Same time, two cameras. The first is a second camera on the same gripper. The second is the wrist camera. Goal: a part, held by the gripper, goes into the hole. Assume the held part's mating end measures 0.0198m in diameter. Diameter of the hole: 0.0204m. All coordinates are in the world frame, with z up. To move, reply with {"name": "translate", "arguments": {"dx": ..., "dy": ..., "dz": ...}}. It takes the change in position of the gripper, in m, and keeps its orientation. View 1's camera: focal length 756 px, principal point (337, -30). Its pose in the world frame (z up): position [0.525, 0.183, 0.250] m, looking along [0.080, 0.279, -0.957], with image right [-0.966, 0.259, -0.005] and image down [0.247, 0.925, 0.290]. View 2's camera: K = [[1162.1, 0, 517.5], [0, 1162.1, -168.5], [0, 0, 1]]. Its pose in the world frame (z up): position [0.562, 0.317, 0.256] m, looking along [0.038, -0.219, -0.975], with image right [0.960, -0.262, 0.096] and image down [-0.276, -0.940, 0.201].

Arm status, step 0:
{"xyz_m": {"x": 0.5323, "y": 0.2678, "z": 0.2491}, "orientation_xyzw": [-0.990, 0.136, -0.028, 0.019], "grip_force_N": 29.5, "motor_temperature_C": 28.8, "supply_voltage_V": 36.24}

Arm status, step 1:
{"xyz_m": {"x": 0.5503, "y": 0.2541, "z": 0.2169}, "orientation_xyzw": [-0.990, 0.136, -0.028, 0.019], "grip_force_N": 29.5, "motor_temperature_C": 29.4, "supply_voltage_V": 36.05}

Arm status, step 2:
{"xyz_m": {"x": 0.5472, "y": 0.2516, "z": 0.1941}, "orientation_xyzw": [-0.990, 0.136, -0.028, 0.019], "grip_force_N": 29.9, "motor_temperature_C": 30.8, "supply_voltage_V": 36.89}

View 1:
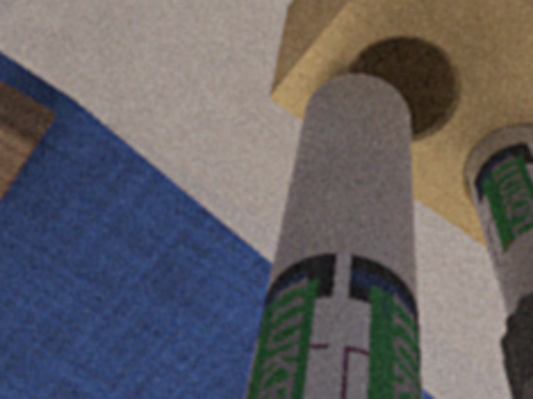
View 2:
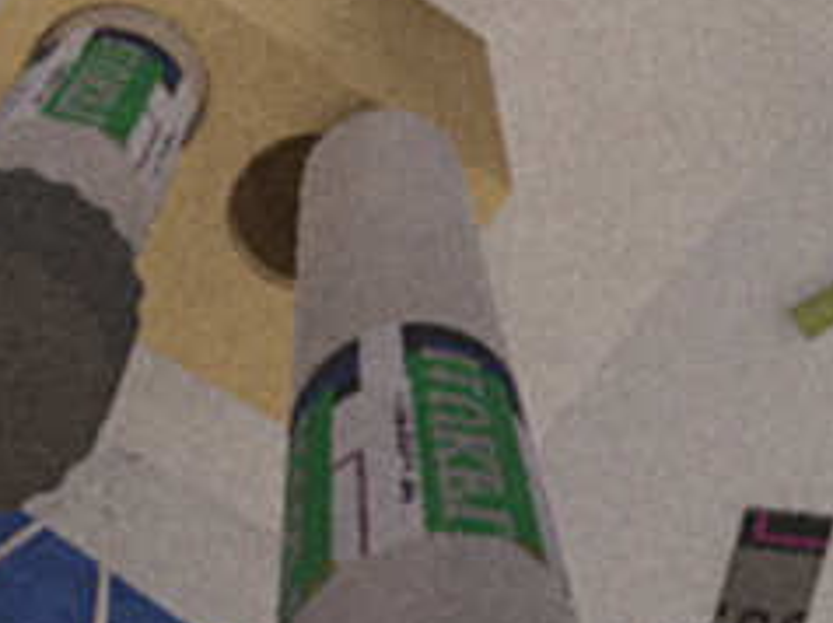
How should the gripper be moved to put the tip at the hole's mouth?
{"name": "translate", "arguments": {"dx": -0.0094, "dy": -0.0025, "dz": -0.0019}}
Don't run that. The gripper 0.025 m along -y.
{"name": "translate", "arguments": {"dx": 0.0000, "dy": -0.0250, "dz": 0.0000}}
